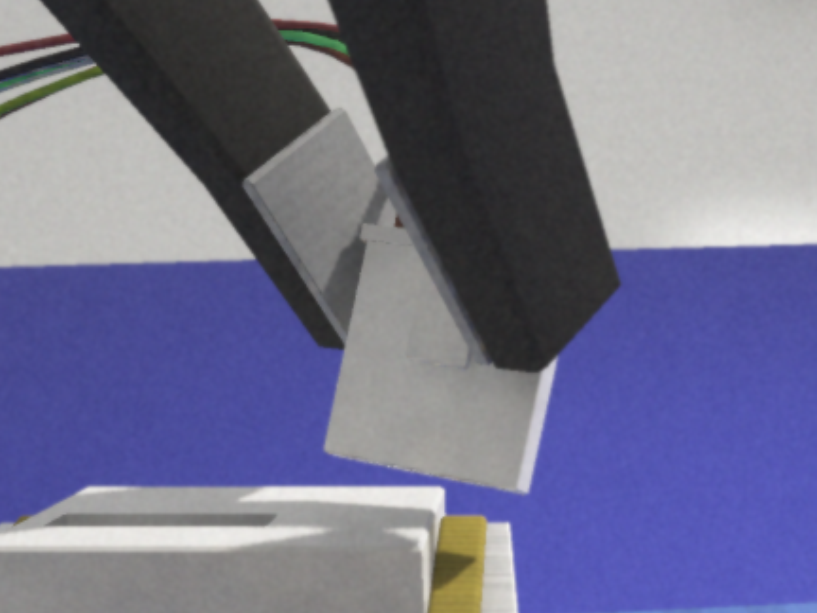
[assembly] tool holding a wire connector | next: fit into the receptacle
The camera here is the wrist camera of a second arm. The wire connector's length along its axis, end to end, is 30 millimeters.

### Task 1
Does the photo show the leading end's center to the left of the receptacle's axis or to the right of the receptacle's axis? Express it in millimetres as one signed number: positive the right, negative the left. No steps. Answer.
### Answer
32.6
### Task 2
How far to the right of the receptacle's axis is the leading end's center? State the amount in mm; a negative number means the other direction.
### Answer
32.6
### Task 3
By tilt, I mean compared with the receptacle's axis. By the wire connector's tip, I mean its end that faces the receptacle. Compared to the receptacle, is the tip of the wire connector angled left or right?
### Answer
Left.
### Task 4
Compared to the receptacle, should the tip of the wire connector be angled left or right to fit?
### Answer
Right.
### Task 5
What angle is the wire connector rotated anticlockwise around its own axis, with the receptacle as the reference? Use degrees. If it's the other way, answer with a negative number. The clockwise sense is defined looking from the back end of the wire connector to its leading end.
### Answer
-17.1
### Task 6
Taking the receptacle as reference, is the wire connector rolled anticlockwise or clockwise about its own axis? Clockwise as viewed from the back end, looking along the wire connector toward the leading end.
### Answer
Clockwise
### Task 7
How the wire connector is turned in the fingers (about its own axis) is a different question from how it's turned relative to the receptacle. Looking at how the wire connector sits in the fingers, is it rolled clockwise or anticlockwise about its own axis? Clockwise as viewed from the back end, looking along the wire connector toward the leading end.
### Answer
Anticlockwise
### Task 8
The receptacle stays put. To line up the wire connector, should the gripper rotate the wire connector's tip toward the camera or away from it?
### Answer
Rotate the tip 13.8° away from the camera.
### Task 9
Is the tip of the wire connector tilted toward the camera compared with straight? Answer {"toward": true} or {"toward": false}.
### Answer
{"toward": true}
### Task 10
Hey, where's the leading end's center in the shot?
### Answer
(424, 473)
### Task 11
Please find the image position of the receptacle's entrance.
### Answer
(163, 520)
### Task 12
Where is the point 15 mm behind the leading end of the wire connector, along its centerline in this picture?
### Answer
(448, 358)
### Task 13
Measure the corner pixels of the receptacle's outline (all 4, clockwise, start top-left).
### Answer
(40, 527), (65, 513), (279, 513), (265, 527)
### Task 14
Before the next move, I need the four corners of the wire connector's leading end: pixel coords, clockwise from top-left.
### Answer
(321, 451), (517, 491), (528, 495), (341, 457)
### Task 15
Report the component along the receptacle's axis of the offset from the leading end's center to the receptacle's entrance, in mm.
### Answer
4.8 mm
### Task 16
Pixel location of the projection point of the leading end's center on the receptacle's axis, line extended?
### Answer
(157, 482)
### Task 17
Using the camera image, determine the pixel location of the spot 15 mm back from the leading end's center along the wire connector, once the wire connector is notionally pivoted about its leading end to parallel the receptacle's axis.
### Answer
(419, 354)
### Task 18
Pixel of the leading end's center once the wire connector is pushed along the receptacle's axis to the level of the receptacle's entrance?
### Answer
(425, 509)
